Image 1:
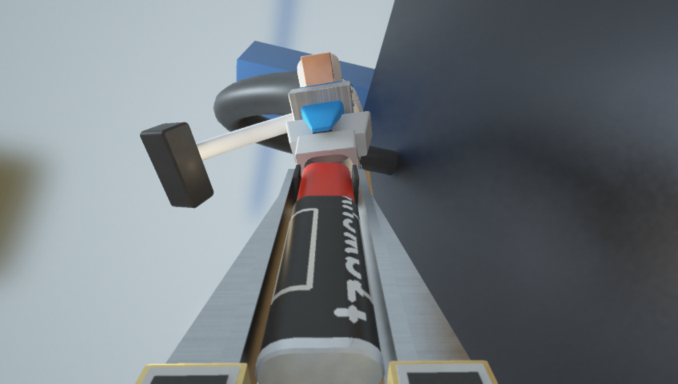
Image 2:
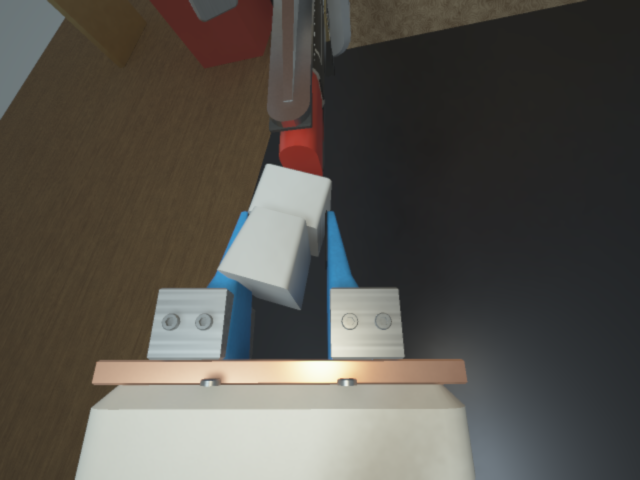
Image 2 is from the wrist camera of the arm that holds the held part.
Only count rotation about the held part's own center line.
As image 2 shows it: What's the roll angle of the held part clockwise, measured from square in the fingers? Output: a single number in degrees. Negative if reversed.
-0.5
